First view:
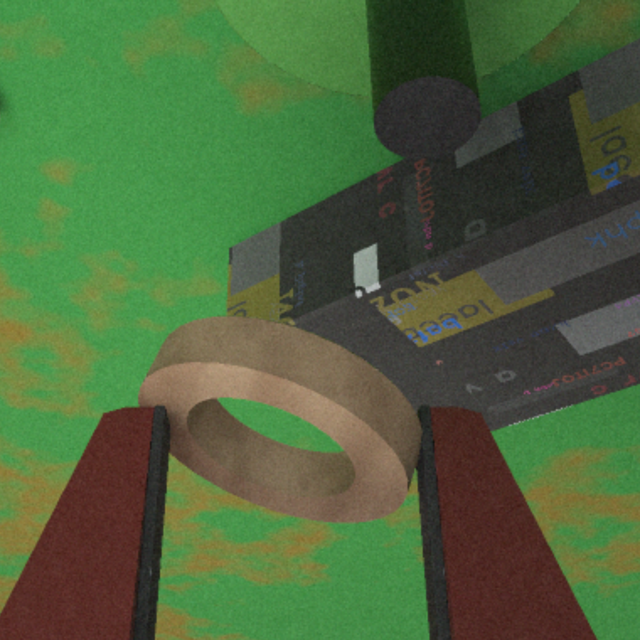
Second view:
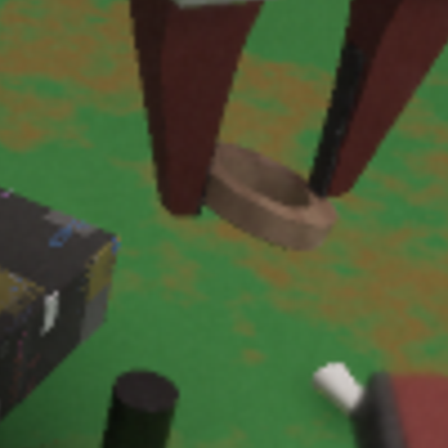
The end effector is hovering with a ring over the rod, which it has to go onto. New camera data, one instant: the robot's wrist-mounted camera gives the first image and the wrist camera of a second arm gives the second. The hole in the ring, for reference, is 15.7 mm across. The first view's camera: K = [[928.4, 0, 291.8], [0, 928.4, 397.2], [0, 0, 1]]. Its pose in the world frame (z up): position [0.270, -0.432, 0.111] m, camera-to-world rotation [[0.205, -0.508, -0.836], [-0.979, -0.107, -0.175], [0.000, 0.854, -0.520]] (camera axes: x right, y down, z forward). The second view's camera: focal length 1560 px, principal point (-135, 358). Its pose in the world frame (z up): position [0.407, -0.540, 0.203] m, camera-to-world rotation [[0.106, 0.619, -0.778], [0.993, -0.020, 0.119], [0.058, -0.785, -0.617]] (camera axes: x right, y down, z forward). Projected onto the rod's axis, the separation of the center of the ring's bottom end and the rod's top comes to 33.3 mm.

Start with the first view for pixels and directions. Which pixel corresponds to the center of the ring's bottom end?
(288, 404)
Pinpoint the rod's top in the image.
(427, 120)
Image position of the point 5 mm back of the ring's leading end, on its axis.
(269, 450)
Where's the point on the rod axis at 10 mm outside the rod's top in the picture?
(434, 189)
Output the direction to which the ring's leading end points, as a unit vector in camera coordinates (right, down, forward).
[0.33, -0.80, 0.49]
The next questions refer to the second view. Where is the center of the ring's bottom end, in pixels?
(252, 208)
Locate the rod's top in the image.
(146, 390)
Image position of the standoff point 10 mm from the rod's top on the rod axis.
(156, 344)
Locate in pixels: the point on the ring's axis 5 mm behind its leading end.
(267, 182)
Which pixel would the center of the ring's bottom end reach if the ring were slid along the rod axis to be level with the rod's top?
(212, 367)
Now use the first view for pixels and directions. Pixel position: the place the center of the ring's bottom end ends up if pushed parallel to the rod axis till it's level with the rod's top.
(289, 141)
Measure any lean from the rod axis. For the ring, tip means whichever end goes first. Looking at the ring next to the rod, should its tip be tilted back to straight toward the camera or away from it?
Its tip should be tilted back toward the camera.
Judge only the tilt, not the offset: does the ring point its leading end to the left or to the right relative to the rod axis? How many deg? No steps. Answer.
19° right
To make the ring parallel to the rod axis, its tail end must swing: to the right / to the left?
Right
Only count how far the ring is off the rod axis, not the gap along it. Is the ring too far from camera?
Yes
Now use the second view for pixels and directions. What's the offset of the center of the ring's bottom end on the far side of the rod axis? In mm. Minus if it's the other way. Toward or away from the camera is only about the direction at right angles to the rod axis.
10.8
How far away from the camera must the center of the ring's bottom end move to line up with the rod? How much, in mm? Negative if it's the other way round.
-10.8
